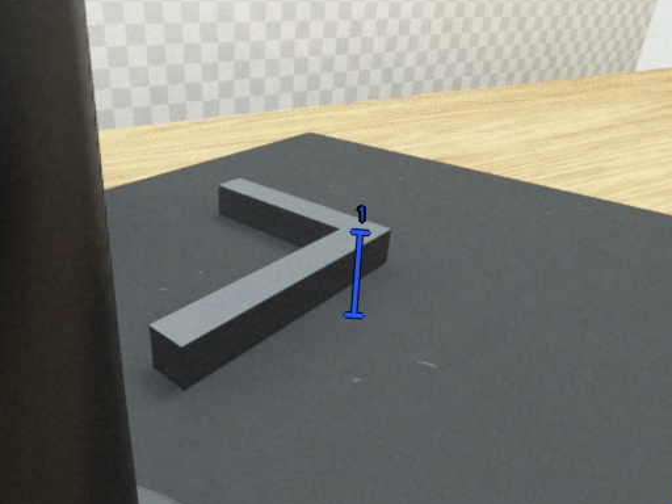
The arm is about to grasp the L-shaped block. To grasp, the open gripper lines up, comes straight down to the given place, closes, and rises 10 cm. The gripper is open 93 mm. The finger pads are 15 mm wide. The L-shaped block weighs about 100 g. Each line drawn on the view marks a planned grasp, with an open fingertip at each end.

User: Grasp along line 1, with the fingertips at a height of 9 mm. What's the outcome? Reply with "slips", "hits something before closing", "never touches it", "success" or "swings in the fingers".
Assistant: slips
